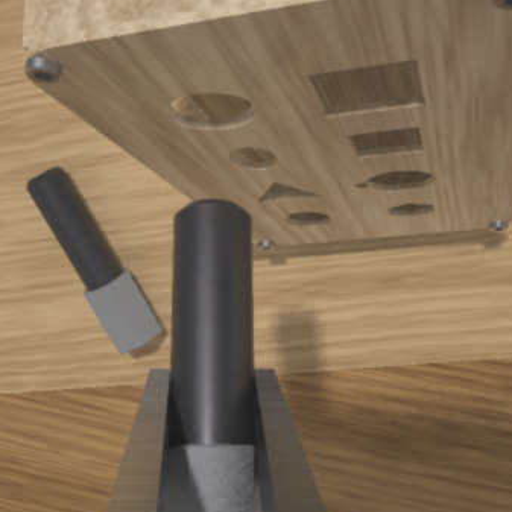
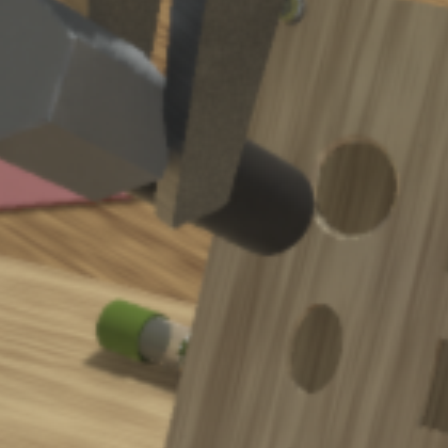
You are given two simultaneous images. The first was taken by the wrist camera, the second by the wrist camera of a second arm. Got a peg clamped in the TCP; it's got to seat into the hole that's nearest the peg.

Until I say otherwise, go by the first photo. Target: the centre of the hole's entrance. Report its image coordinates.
(211, 112)

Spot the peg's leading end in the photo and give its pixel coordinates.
(212, 211)

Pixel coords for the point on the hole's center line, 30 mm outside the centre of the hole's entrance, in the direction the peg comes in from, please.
(212, 258)

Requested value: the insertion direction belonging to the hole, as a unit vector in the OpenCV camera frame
[-0.01, -0.98, 0.18]

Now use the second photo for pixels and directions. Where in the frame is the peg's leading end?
(276, 211)

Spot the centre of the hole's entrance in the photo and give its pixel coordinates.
(352, 187)

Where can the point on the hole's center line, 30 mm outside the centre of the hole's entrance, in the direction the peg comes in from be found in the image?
(259, 163)

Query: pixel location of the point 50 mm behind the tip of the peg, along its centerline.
(113, 124)

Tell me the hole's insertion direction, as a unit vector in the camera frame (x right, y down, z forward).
[0.40, 0.00, 0.92]

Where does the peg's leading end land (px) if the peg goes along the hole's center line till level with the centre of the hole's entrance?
(331, 223)

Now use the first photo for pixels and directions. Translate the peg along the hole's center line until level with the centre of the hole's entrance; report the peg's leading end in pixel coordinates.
(212, 126)

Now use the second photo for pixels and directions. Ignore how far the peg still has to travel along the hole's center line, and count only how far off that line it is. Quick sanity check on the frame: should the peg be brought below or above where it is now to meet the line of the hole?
Above

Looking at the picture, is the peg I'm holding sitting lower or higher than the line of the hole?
lower

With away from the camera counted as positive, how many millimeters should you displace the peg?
-2 mm

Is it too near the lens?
No

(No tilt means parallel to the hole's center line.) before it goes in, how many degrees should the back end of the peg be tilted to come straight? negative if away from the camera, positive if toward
-2°

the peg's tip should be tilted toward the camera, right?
yes
